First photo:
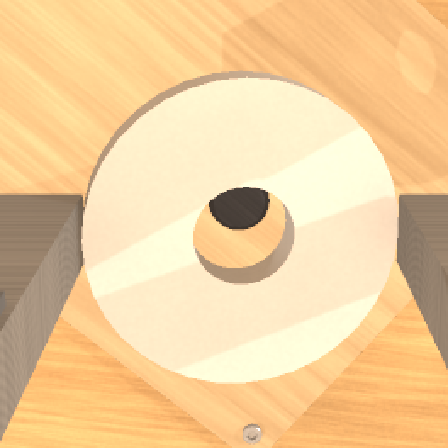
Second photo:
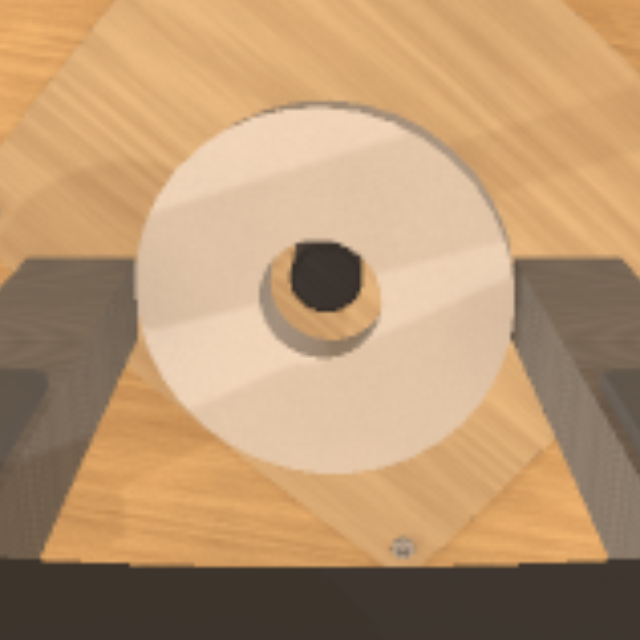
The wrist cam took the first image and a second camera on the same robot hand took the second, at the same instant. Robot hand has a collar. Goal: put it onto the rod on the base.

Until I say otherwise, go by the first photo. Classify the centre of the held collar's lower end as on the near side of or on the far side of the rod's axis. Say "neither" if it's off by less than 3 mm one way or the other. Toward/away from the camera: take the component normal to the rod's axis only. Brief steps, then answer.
The first photo: leading end at [237, 222], rod at [239, 202]
The second photo: leading end at [328, 284], rod at [326, 279]
Let g be the gap along the axis, d the offset away from the first photo's camera, and s the offset to the right in the first photo
s ≈ -0.6 mm
In the first photo it looks 2.9 mm out along the axis: 0.29 g + 0.96 d + 0.01 s = 2.9
In the second photo it looks 0.5 mm out along the axis: 0.3 g - 0.94 d + 0.18 s = 0.5
Solving: g = 5.9 mm, d = 1.2 mm
Final answer: neither

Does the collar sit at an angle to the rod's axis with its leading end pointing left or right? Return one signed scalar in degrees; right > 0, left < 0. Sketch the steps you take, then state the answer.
Leading end at [237, 222]
10 mm back along its center line: [248, 243]
If it were straight, that would be at [239, 243]
The difference has a component of 8.5 px right
At about 7.0 px/mm, that's 8.5 / 7.0 = 1.2 mm
Its rear end leans asin(1.2 / 10) = 7° that way, so its leading end points left
Final answer: -7
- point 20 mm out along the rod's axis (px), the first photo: [243, 244]
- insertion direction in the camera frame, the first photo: [-0.03, -0.23, 0.97]
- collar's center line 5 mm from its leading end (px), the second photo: [322, 295]
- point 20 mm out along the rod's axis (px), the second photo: [320, 331]
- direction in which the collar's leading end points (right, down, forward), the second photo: [0.15, -0.22, 0.96]
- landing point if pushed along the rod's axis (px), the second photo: [329, 270]
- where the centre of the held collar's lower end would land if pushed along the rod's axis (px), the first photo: [236, 210]

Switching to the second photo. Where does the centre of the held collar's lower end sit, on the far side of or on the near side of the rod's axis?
near side

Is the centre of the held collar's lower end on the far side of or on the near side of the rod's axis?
near side
